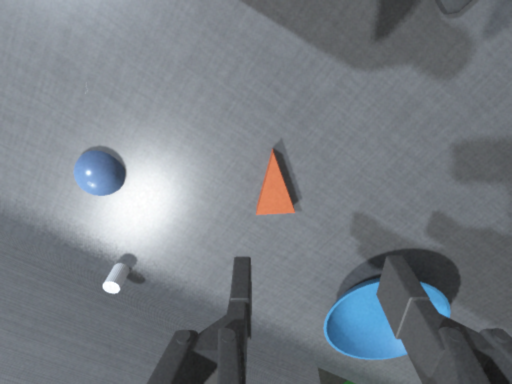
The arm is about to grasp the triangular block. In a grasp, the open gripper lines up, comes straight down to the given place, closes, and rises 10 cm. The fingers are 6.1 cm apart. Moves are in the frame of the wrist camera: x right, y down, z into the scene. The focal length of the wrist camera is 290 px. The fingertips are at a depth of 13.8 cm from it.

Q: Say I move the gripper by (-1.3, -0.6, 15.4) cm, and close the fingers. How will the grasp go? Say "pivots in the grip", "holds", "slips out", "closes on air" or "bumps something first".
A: closes on air

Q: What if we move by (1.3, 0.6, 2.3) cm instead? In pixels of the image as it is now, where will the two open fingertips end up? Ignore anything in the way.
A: (276, 275) and (387, 274)

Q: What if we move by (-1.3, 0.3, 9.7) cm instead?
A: (236, 245) and (312, 244)

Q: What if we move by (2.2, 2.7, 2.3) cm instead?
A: (291, 313) and (401, 313)

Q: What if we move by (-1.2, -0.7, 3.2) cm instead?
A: (232, 248) and (337, 247)

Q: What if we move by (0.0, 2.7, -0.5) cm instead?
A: (251, 339) and (385, 339)

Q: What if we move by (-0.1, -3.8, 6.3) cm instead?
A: (251, 194) and (339, 193)

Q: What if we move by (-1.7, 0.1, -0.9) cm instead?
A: (212, 284) and (349, 283)

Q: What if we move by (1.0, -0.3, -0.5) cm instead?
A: (273, 274) and (407, 273)
